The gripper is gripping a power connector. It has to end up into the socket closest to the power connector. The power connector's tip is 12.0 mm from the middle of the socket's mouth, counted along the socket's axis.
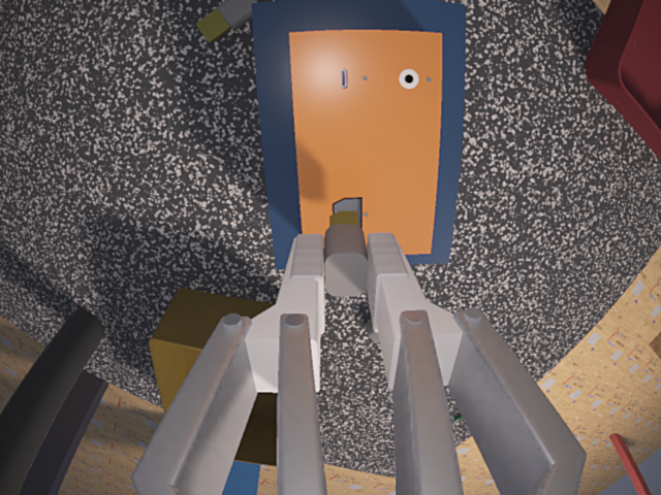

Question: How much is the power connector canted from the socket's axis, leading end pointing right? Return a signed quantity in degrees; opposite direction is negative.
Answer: 1
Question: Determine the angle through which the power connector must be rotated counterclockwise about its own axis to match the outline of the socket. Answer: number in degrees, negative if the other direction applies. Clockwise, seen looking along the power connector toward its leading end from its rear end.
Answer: 1
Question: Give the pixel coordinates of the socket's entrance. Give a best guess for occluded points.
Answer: (347, 215)
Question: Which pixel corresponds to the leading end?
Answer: (343, 226)
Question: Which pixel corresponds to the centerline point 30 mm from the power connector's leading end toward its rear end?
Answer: (345, 262)
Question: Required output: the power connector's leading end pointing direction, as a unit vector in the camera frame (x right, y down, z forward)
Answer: [0.00, -0.49, 0.87]
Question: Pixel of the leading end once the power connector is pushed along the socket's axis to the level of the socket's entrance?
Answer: (342, 216)
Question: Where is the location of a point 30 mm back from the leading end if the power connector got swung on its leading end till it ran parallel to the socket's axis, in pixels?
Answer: (346, 261)
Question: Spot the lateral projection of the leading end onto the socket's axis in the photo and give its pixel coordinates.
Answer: (348, 225)
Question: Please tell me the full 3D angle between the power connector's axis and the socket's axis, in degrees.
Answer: 1°
